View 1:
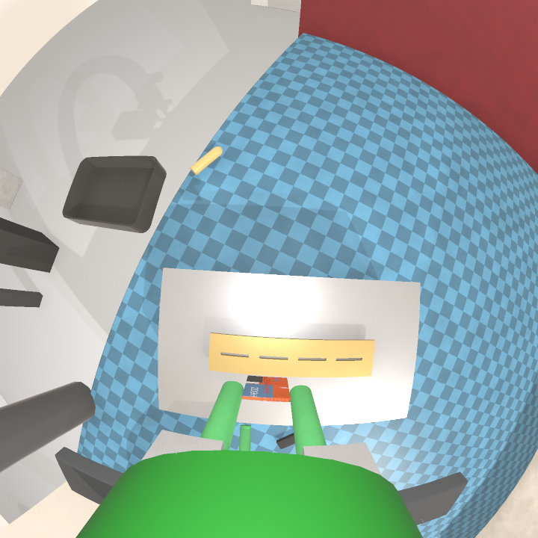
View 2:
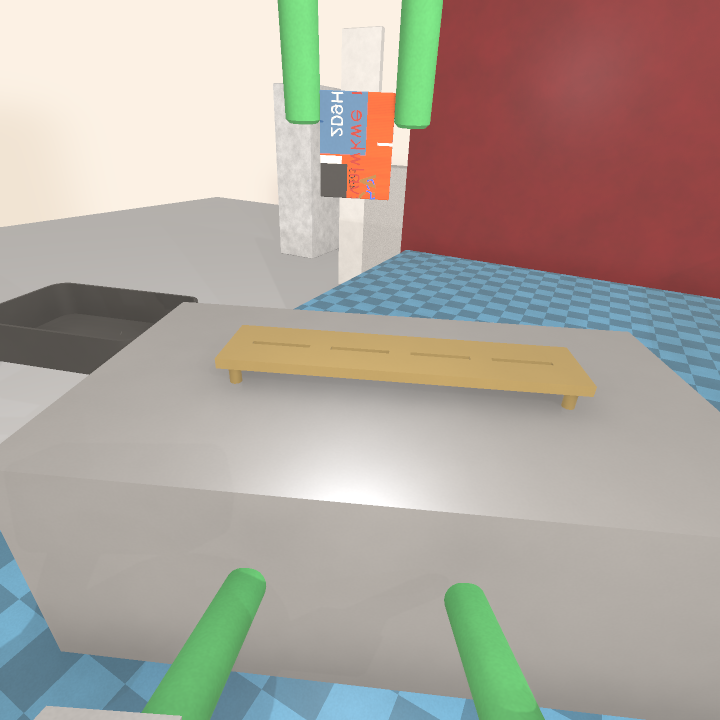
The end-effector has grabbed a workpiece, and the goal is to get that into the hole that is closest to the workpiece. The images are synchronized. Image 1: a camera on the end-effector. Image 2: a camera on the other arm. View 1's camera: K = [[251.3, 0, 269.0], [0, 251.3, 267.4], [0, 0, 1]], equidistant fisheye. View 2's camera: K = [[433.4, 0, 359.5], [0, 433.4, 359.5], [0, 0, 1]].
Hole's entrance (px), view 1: (273, 357)
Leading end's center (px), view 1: (267, 378)
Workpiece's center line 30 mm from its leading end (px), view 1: (266, 397)
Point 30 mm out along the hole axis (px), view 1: (273, 366)
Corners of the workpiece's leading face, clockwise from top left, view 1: (248, 375), (287, 377), (286, 380), (247, 378)
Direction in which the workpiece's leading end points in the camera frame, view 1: [0.01, 0.09, 1.00]
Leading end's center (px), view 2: (354, 198)
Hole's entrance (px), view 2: (359, 350)
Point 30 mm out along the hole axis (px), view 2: (362, 280)
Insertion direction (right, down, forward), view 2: [-0.04, 0.88, 0.47]
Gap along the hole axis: 60 mm
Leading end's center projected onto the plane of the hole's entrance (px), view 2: (350, 349)
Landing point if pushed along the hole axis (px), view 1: (268, 357)
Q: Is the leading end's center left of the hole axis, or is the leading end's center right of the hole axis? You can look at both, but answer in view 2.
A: Left
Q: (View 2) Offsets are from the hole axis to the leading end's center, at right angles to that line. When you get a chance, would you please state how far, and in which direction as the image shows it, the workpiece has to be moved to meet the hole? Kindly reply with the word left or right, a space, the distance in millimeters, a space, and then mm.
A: right 4 mm
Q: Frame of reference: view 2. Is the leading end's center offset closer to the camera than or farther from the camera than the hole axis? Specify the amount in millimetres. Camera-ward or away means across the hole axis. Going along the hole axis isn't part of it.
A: 0 mm
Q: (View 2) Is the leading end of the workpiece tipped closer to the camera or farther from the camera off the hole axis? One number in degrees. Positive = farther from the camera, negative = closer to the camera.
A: +2
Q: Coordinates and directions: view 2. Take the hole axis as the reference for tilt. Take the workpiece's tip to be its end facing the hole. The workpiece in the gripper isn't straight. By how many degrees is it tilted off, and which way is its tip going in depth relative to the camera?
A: 2°, tip away from the camera
